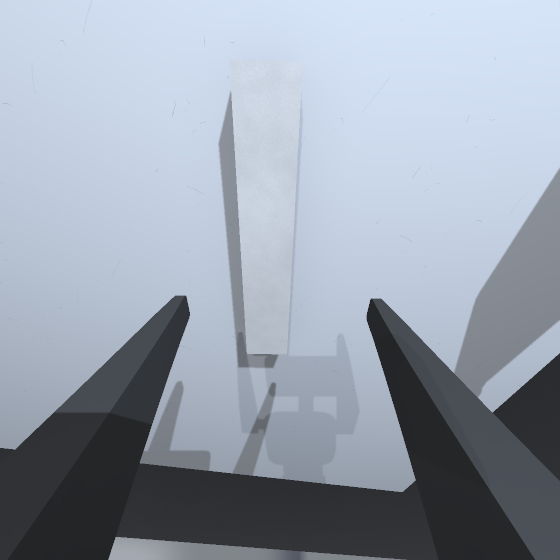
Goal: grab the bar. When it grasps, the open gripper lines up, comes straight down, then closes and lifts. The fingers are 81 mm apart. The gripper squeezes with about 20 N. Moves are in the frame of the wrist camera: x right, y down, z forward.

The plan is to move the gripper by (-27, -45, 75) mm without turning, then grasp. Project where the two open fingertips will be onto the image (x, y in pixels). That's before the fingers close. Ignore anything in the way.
(184, 232) and (297, 234)

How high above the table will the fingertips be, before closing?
3 mm

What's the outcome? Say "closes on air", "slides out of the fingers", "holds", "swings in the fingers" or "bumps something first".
holds

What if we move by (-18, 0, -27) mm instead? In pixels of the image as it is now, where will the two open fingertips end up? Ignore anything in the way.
(111, 311) and (342, 315)

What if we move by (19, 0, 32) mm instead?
(241, 299) and (385, 301)

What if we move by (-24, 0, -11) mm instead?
(121, 307) and (319, 310)

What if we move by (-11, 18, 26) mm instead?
(184, 334) and (333, 336)

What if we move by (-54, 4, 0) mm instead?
(67, 312) and (248, 315)

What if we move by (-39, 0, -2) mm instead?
(98, 305) and (282, 308)

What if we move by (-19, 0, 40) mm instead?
(178, 298) and (314, 300)
